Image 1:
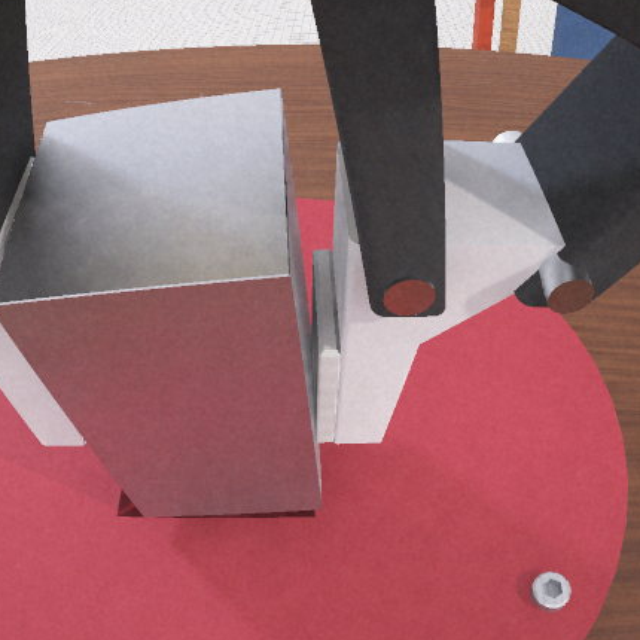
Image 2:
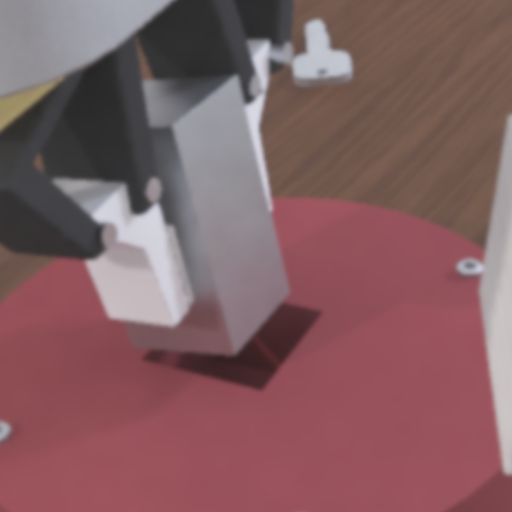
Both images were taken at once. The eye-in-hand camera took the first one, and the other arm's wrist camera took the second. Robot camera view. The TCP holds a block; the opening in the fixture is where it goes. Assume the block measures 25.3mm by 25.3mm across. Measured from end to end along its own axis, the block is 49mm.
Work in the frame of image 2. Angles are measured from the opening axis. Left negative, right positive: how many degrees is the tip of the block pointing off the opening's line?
7°
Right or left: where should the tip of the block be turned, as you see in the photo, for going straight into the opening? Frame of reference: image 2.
left
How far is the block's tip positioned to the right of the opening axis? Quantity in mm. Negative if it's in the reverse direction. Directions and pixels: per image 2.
-4
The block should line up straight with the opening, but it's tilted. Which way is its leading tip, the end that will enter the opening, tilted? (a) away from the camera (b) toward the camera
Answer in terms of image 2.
b
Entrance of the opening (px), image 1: (220, 437)
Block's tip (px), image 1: (232, 434)
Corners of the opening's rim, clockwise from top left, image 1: (143, 371), (311, 367), (315, 516), (116, 516)
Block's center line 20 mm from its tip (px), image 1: (206, 360)
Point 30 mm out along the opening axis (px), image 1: (194, 292)
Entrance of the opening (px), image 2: (233, 335)
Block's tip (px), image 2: (211, 320)
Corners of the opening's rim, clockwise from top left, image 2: (208, 285), (323, 311), (262, 391), (141, 359)
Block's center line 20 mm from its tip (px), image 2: (188, 236)
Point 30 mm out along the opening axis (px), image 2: (217, 215)
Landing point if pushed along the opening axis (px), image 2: (214, 338)
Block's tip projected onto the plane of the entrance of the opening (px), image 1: (236, 454)
